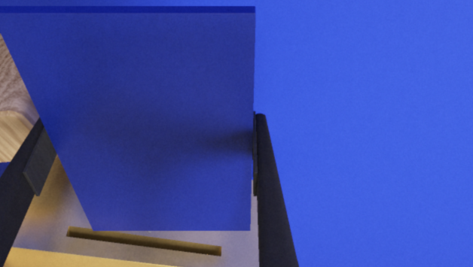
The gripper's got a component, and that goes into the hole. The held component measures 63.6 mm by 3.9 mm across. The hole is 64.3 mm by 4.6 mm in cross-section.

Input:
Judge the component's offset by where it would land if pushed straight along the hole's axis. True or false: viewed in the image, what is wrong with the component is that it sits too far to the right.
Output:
True

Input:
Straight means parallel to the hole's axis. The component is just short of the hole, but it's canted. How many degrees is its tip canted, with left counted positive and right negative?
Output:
-19°

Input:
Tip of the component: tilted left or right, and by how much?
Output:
Right by 19°

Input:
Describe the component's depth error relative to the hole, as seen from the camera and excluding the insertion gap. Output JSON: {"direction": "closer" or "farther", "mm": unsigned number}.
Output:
{"direction": "farther", "mm": 5.1}

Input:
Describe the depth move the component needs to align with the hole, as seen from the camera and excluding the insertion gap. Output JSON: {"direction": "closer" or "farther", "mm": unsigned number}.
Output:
{"direction": "closer", "mm": 5.1}

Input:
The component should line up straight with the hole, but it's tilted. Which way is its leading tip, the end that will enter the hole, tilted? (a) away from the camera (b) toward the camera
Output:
b
